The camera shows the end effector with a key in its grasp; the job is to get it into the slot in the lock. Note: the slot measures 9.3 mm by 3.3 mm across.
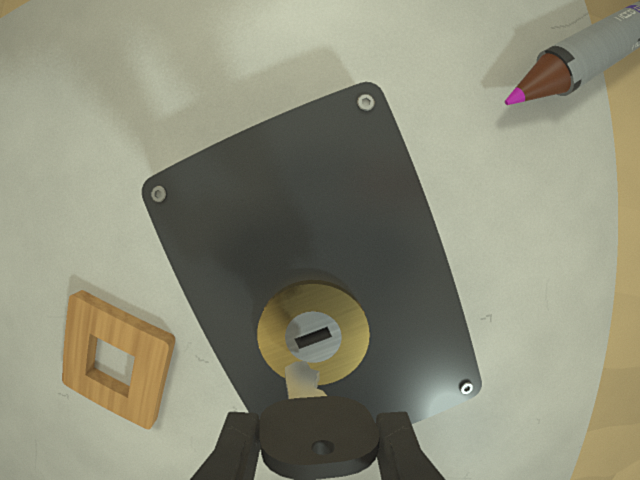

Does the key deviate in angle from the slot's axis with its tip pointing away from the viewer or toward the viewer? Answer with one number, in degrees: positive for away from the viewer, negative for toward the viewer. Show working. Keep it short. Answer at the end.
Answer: Tip at [301, 365]
30 mm back along its center line: [318, 437]
If it were straight, that would be at [294, 442]
The difference has a component of 5.2 px toward the viewer
At about 4.02 px/mm, that's 5.2 / 4.02 = 1.3 mm
Its back end leans asin(1.3 / 30) = 2° that way, so its tip points away from the viewer
Answer: 2
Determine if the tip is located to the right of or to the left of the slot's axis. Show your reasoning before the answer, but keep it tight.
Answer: Tip at [301, 365], slot at [313, 337]
Gap along the axis ≈ 4.0 mm
Pushed straight in, it lands at [301, 358]
Its miss has a component of 10.1 px to the left
Scale that way ≈ 3.84 px/mm
Offset = 10.1 / 3.84 = 2.6 mm
Answer: left
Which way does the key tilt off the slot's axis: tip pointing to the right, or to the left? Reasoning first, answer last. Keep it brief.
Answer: Tip at [301, 365]
30 mm back along its center line: [318, 437]
If it were straight, that would be at [294, 442]
The difference has a component of 23.7 px to the right
At about 5.58 px/mm, that's 23.7 / 5.58 = 4.2 mm
Its back end leans asin(4.2 / 30) = 8° that way, so its tip points to the left
Answer: left
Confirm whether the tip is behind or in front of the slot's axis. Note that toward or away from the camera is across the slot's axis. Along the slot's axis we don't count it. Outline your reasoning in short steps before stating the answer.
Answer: Tip at [301, 365], slot at [313, 337]
Gap along the axis ≈ 4.0 mm
Pushed straight in, it lands at [301, 358]
Its miss has a component of 21.4 px away from the viewer
Scale that way ≈ 3.4 px/mm
Offset = 21.4 / 3.4 = 6.3 mm
Answer: behind
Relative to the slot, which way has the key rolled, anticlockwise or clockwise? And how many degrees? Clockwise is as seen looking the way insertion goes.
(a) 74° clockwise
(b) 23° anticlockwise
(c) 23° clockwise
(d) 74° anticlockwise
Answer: c
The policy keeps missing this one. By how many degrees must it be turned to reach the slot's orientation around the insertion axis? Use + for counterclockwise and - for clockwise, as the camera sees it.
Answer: 23°
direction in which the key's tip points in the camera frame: [-0.14, -0.12, 0.98]
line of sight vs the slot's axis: 24°
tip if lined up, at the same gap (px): [313, 344]
